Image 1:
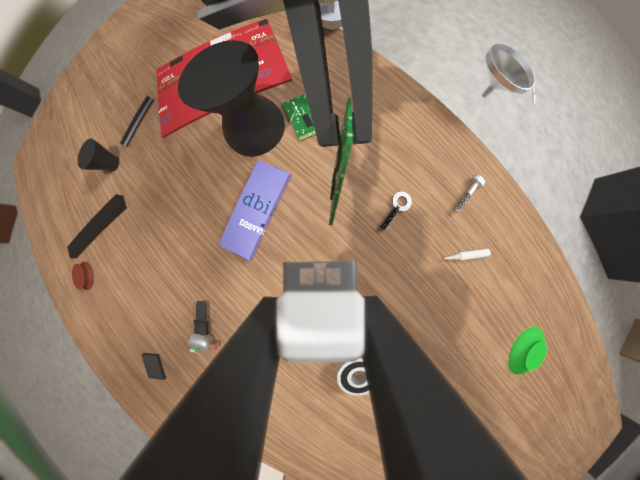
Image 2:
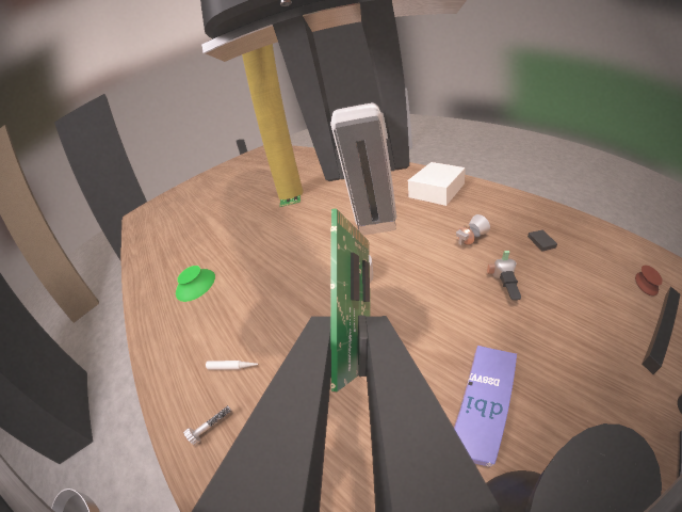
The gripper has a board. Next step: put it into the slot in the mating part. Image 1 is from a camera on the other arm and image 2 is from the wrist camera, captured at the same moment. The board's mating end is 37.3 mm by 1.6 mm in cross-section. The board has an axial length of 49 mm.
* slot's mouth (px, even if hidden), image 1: (320, 266)
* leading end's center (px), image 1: (339, 189)
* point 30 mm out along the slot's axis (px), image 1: (319, 180)
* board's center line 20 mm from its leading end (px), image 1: (341, 159)
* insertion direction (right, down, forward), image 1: [0.01, 0.99, -0.14]
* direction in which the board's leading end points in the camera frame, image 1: [-0.10, 0.75, -0.66]
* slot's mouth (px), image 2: (368, 184)
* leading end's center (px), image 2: (353, 227)
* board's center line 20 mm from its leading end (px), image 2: (354, 286)
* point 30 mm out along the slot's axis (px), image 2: (374, 230)
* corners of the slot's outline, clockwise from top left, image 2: (356, 142), (364, 140), (379, 220), (372, 221)
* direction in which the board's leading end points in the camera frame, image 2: [0.00, -0.98, 0.20]
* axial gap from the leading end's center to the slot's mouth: 26.5 mm
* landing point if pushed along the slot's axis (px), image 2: (352, 187)
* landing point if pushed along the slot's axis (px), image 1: (340, 265)
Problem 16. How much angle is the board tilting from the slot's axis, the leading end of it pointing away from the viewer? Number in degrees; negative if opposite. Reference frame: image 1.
-33
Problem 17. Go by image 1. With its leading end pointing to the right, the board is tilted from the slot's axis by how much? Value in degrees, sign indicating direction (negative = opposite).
-5
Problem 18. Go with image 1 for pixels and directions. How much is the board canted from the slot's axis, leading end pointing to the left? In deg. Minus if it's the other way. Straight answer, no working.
5
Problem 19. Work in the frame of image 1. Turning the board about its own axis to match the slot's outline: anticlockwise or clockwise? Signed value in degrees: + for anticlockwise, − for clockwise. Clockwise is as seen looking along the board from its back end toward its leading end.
-6
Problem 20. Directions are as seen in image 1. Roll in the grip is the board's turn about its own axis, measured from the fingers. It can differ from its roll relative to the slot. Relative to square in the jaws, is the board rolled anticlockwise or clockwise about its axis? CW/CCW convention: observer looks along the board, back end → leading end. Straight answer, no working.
anticlockwise
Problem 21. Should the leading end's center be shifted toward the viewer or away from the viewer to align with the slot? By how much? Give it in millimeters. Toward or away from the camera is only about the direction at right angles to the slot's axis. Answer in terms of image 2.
toward, 0.9 mm
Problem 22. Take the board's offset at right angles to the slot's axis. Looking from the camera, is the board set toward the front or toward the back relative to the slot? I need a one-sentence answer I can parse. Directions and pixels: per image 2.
It is set toward the back.
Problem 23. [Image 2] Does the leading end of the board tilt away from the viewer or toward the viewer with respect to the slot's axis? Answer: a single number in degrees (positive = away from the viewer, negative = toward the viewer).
-34
